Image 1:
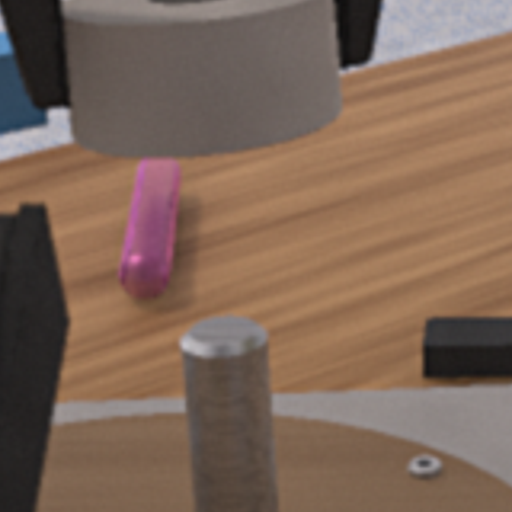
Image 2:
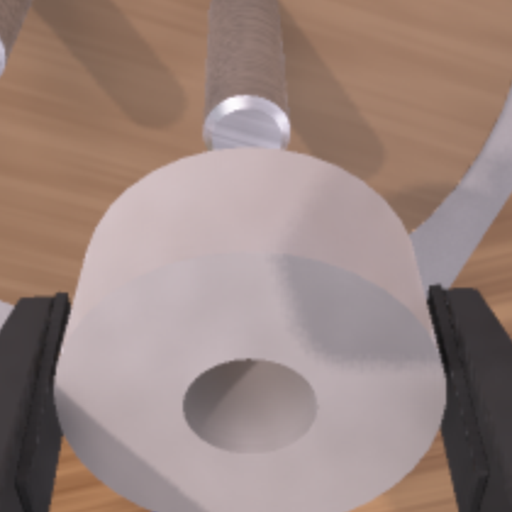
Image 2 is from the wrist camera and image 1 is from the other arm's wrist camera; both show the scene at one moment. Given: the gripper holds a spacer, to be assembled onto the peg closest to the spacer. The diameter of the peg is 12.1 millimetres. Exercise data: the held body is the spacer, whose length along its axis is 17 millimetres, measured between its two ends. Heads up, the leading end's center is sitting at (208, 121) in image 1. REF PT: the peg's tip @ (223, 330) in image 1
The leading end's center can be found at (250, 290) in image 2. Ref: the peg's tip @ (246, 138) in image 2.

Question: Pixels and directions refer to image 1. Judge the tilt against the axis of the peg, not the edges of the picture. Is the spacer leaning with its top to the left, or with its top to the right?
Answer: Top to the left

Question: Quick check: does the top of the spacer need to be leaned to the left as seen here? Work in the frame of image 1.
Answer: No.

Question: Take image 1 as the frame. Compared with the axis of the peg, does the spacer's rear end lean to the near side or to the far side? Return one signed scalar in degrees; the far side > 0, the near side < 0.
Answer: +4
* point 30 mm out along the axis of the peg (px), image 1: (208, 126)
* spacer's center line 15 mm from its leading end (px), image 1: (196, 12)
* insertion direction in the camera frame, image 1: [0.03, 0.96, 0.29]
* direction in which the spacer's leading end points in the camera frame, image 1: [0.07, 0.97, 0.23]
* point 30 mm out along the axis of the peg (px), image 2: (250, 287)
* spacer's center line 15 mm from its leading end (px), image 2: (250, 389)
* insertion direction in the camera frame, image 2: [-0.02, -0.63, 0.78]
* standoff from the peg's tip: 30.7 mm
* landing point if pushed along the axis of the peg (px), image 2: (247, 137)
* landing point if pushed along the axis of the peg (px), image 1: (223, 329)

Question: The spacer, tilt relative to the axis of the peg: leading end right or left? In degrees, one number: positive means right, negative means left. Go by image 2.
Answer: +1
